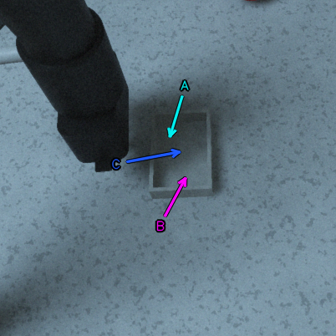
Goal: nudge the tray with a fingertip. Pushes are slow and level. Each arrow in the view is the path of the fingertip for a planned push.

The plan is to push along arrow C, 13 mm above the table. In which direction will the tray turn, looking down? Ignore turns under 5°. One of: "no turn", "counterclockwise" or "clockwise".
no turn
